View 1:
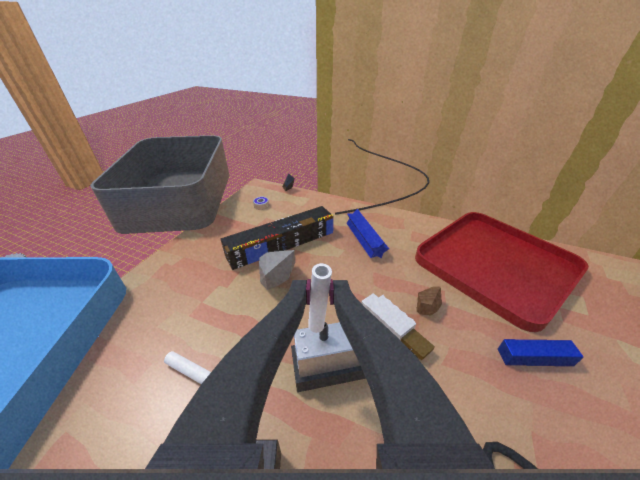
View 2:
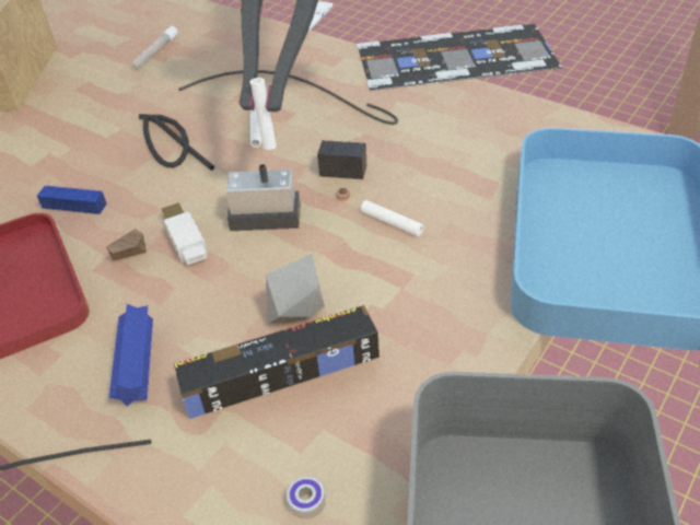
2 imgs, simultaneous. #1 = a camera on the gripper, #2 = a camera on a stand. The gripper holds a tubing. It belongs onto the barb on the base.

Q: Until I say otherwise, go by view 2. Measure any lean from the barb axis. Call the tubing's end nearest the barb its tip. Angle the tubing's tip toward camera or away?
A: away
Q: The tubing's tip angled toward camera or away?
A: toward
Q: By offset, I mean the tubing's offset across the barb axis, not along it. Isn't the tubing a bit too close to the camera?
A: No
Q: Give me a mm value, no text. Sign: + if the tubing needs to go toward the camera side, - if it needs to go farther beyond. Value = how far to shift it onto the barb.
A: 6.3
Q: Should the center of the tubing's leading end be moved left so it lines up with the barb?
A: Yes
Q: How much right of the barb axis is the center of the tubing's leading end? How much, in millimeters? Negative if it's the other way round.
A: 7.5
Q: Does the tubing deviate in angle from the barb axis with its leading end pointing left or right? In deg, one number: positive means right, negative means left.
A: 1
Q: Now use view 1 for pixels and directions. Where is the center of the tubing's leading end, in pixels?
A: (316, 325)
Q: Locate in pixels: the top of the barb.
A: (323, 324)
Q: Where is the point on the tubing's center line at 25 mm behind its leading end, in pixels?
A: (318, 302)
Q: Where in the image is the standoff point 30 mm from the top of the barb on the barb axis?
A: (324, 293)
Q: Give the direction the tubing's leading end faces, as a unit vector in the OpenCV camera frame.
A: [-0.06, 0.71, 0.70]
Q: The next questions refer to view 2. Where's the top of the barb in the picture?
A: (262, 165)
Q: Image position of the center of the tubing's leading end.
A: (269, 146)
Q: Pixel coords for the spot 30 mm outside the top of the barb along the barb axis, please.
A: (256, 131)
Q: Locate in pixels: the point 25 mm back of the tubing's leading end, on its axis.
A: (263, 115)
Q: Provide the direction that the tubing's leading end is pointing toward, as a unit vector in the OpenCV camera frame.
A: [0.10, 0.79, 0.61]
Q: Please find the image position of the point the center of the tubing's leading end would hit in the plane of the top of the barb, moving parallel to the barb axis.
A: (271, 159)
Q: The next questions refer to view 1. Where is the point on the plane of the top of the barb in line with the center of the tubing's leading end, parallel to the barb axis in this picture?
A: (316, 336)
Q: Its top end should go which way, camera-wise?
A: Away from the camera.
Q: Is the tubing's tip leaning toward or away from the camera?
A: It's leaning away from the camera.
